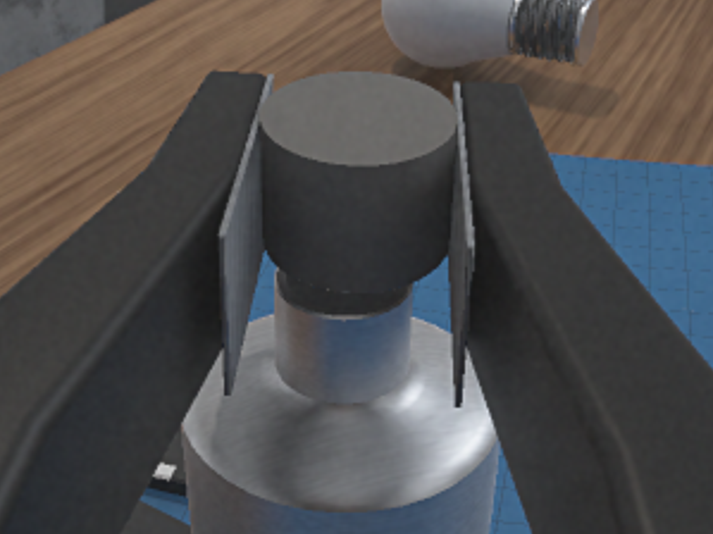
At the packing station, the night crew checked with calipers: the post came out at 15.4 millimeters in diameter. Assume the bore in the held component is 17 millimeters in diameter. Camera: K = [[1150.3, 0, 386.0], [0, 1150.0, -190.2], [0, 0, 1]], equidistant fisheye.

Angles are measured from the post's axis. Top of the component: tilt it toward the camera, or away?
Away
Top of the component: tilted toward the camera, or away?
Toward
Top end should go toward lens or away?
away
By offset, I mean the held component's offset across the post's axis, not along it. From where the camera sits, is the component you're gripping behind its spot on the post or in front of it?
Behind
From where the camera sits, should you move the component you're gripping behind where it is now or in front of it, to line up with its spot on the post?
In front
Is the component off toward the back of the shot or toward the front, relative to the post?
Toward the back
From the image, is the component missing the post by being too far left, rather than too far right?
No
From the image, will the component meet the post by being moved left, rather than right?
Yes
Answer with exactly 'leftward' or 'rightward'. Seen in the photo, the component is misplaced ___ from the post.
rightward
